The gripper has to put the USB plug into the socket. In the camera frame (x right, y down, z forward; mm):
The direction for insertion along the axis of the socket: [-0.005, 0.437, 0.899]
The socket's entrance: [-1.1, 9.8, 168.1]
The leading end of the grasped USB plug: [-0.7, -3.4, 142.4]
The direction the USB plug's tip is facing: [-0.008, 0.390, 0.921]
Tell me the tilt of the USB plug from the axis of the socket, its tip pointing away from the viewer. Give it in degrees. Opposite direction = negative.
3.0

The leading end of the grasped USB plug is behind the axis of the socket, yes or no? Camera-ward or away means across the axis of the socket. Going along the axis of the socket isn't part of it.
Yes

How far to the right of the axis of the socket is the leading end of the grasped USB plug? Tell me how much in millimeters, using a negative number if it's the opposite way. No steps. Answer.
0
